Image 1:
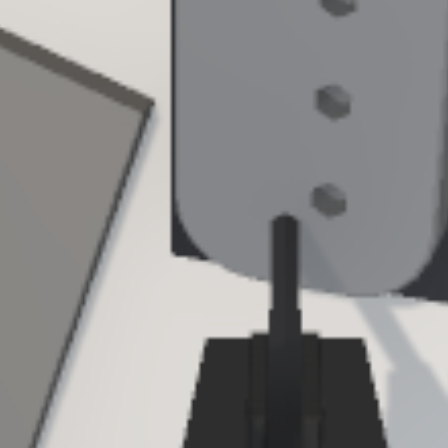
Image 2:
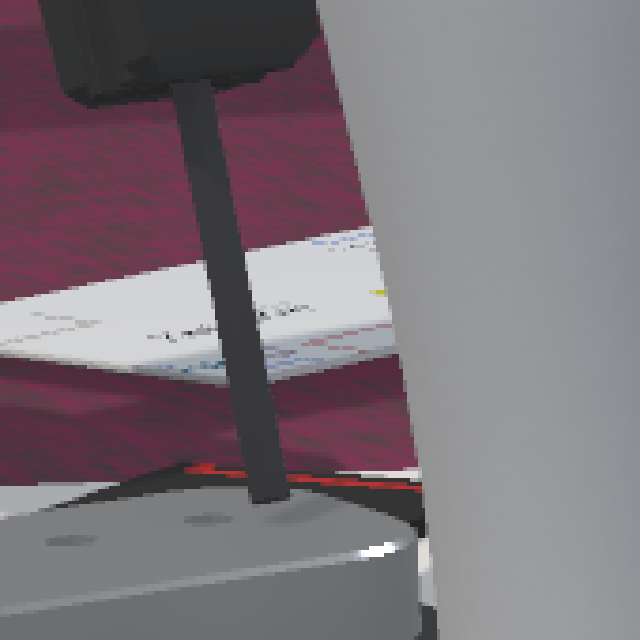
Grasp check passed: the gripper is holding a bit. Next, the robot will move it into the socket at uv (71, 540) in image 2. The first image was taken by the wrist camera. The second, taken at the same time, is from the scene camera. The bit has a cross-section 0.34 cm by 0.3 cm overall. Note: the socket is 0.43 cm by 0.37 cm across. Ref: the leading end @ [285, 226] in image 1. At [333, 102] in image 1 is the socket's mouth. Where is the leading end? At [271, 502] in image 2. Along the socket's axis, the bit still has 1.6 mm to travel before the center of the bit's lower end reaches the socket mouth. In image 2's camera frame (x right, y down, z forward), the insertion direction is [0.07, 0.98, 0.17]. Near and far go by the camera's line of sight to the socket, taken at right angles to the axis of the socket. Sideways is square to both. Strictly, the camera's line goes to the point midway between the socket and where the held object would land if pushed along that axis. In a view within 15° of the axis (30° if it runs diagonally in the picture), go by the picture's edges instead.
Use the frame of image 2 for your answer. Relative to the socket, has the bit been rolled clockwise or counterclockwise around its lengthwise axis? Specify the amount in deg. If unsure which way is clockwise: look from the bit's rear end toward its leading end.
Can't tell exactly from this view: somewhere between 17.0 degrees clockwise and 12.0 degrees counterclockwise. I'd look again from closer, or from another side.
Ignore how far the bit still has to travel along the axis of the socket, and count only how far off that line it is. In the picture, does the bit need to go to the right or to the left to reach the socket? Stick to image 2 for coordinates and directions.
It needs to go to the left.
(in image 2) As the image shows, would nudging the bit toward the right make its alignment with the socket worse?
Yes
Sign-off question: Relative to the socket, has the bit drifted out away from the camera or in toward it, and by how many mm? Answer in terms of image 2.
Out away from the camera, 3 mm
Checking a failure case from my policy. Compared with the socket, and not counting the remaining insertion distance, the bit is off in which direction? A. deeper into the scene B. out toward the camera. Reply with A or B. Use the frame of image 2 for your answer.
A
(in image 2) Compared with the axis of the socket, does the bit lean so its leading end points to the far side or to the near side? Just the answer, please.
near side
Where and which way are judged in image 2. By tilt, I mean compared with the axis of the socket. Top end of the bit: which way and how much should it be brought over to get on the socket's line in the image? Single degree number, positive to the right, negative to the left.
7.8°
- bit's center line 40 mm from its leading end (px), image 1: [285, 443]
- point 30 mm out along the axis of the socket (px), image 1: [243, 236]
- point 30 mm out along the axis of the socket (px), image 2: [49, 142]
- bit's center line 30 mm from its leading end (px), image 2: [195, 111]
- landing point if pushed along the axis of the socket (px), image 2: [272, 523]
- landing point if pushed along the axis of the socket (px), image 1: [289, 219]
